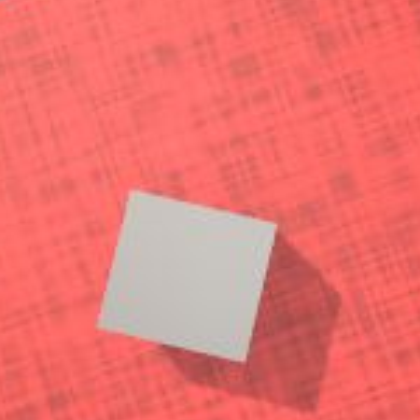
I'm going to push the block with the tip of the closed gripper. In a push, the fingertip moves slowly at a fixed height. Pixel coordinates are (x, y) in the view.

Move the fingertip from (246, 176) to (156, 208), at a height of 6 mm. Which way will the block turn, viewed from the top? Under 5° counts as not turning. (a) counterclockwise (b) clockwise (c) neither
a
